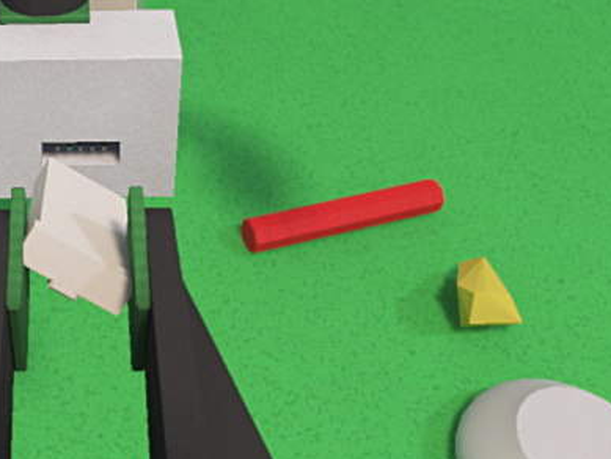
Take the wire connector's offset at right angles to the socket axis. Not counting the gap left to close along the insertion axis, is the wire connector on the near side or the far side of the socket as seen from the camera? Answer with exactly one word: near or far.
near
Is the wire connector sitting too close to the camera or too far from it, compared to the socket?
Too close
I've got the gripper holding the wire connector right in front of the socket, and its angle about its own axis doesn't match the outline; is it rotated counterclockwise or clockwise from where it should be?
It's rotated 31° clockwise from where it should be.
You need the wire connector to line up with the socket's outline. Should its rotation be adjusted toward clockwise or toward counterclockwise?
It should be adjusted toward counterclockwise.
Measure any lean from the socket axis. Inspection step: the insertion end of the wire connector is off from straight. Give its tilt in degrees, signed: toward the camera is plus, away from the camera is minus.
-19°
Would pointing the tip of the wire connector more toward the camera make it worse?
No
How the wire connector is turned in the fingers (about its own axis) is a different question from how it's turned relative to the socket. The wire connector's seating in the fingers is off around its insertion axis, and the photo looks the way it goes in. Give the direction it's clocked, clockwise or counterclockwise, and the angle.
clockwise, 31°
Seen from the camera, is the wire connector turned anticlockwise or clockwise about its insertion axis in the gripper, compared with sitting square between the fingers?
Clockwise
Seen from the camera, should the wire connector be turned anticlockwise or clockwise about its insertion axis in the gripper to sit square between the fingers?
Anticlockwise
